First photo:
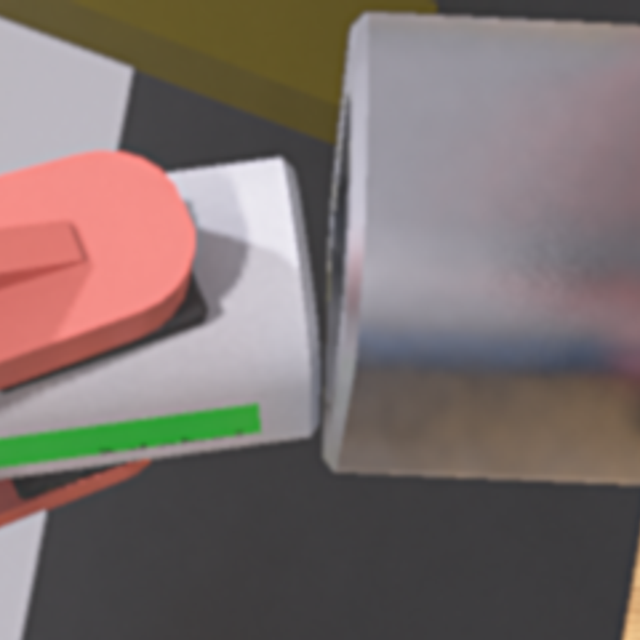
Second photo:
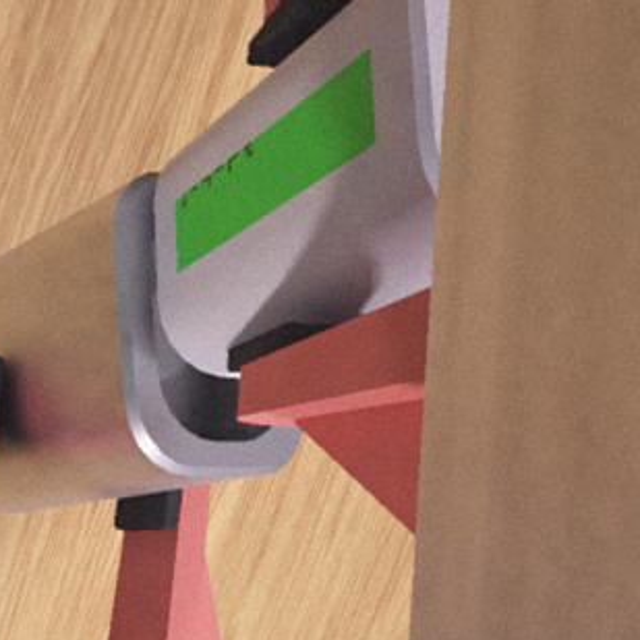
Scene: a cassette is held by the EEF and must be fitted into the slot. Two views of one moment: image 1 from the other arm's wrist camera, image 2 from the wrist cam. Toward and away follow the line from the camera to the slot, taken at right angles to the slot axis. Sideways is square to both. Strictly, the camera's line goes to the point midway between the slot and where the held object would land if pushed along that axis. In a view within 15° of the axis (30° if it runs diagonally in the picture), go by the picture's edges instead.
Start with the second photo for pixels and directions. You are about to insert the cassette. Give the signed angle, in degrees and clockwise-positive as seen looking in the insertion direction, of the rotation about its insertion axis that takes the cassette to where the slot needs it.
-4°

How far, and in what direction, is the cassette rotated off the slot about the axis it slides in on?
4 degrees clockwise

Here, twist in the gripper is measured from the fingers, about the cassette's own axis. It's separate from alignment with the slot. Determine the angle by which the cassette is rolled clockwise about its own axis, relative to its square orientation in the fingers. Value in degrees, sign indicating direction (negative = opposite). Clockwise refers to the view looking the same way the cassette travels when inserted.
-1

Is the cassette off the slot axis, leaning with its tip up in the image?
no

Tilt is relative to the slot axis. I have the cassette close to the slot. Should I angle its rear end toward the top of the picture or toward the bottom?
Bottom

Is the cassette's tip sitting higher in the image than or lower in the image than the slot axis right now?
higher

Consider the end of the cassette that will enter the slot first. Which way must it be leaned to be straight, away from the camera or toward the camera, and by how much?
Toward the camera, 8°

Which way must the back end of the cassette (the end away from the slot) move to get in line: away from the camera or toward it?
Away from the camera
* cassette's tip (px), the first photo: (305, 304)
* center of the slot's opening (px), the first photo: (337, 262)
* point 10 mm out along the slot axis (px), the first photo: (210, 256)
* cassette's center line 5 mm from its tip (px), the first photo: (245, 312)
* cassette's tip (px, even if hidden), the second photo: (225, 264)
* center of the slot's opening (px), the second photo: (219, 324)
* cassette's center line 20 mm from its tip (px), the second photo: (345, 189)
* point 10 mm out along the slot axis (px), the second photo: (285, 301)
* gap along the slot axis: 2.3 mm
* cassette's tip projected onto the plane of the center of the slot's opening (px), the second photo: (211, 270)
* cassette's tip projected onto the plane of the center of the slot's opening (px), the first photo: (332, 306)
